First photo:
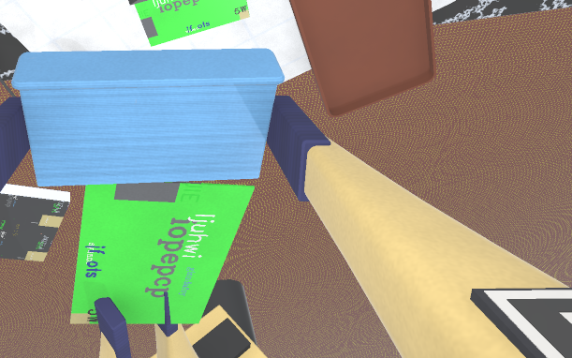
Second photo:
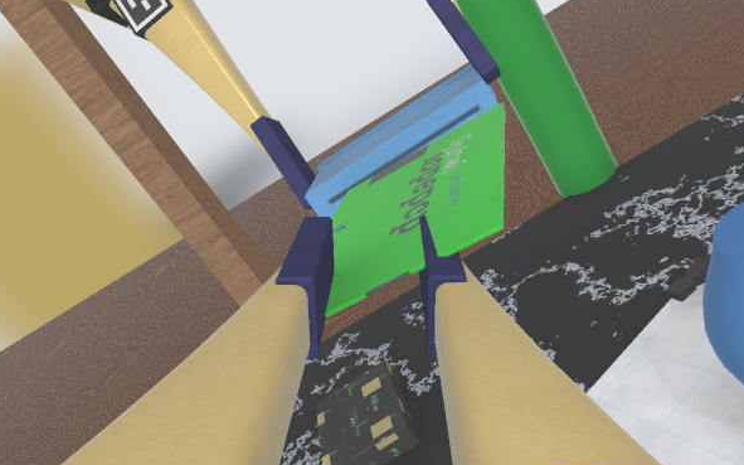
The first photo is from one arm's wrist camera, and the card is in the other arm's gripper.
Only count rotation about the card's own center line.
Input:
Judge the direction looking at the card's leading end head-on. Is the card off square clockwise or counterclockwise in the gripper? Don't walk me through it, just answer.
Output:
clockwise
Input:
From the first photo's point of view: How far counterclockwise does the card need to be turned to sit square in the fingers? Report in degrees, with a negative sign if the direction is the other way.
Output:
+32
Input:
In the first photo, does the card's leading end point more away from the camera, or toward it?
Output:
toward
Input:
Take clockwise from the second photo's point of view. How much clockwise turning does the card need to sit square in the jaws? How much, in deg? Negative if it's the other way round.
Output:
+32
